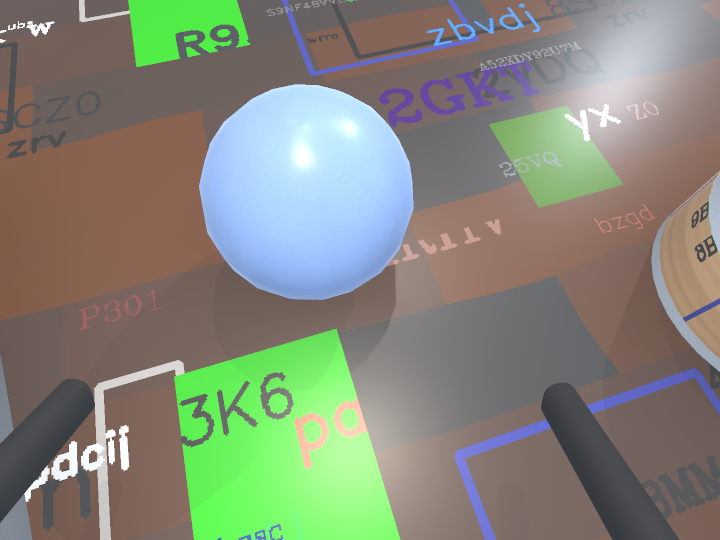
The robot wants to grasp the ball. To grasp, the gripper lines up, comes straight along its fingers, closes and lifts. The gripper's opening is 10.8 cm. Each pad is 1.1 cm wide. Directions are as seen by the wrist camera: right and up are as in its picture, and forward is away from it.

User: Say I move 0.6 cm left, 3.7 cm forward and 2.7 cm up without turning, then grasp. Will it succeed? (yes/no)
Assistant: no

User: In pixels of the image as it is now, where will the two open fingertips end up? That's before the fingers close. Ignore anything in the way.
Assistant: (146, 277) and (476, 280)

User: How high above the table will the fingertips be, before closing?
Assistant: 1.5 cm
